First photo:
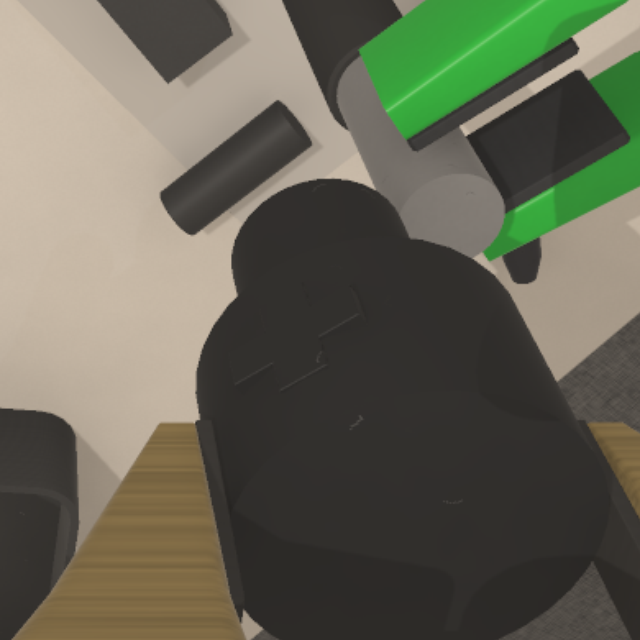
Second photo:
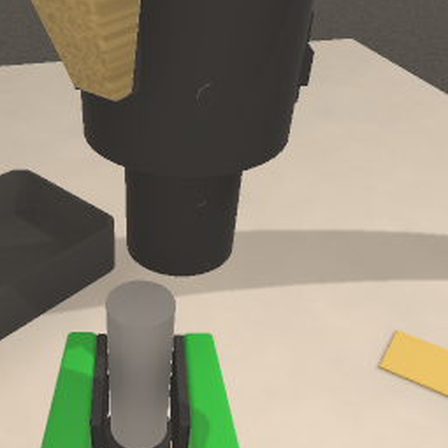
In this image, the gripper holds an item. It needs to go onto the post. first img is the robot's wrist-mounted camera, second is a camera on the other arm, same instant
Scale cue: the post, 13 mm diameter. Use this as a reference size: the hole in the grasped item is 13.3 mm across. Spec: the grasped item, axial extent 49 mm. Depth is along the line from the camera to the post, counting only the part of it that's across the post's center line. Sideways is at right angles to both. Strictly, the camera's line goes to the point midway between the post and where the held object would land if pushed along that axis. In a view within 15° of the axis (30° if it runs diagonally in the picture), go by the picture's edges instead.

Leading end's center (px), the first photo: [317, 253]
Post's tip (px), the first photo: [450, 221]
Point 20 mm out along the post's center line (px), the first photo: [498, 312]
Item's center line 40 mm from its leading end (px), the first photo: [391, 473]
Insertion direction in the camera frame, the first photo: [0.00, -0.59, 0.81]
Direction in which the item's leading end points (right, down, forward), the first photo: [0.00, -0.60, 0.80]
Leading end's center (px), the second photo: [179, 244]
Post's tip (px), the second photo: [140, 302]
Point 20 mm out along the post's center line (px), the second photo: [142, 209]
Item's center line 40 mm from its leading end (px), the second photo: [190, 29]
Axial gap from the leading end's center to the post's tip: 2.6 mm
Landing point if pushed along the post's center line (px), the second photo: [178, 255]
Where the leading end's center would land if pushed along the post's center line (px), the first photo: [314, 242]
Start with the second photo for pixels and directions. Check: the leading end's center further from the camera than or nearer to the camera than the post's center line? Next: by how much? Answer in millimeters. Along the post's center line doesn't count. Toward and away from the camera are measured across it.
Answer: Further, 15.1 mm
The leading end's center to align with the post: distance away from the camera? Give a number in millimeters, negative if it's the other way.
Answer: -15.1
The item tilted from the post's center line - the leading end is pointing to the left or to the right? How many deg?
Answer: Right, 1°
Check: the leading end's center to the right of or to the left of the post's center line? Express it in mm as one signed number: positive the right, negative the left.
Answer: 6.9
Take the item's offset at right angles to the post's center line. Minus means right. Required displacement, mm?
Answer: 6.9 mm
